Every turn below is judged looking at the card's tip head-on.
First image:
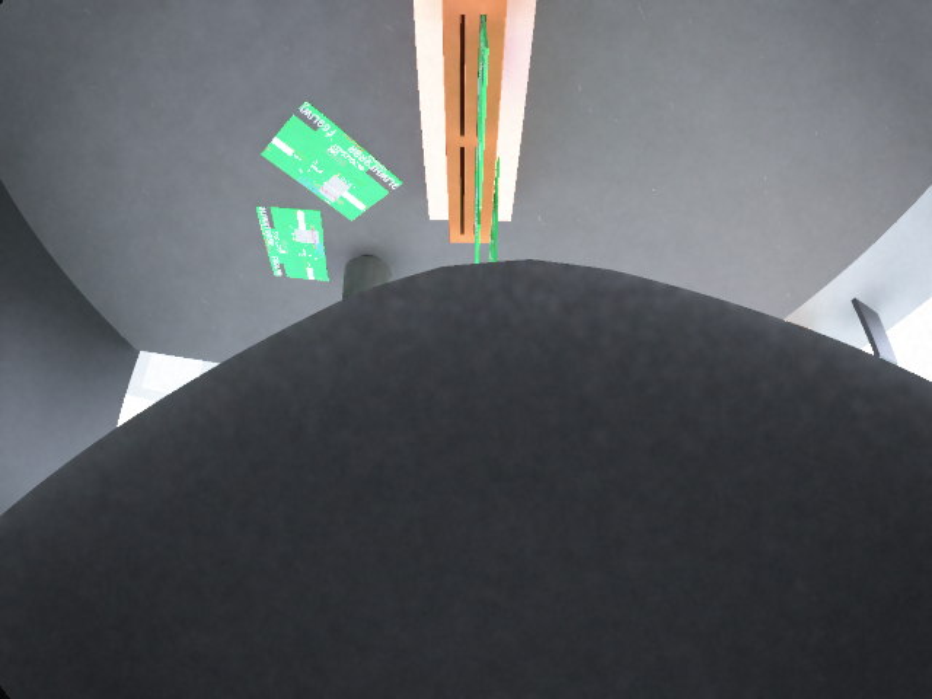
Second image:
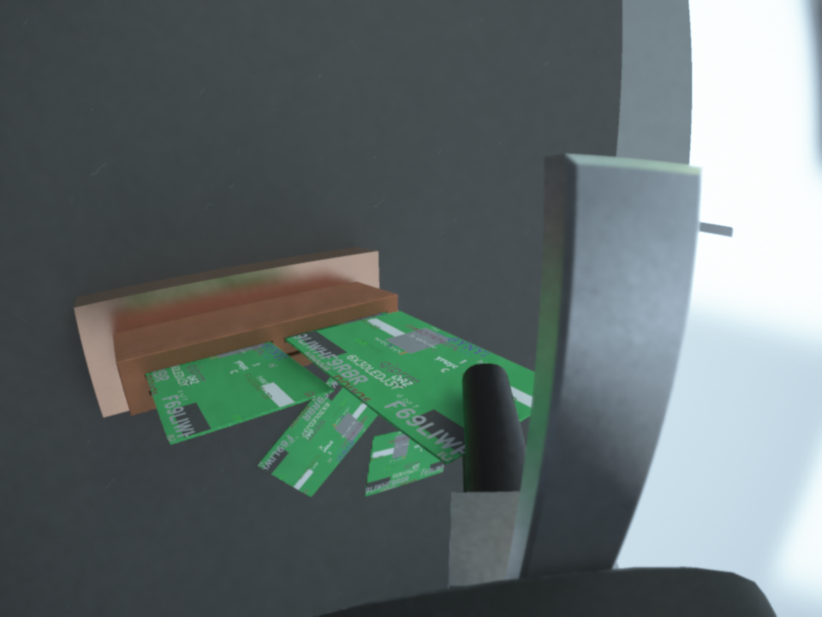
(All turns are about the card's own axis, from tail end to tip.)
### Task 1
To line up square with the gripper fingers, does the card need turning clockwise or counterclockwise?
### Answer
Clockwise
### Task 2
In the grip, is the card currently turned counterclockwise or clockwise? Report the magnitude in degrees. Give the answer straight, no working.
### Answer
Counterclockwise, 2°
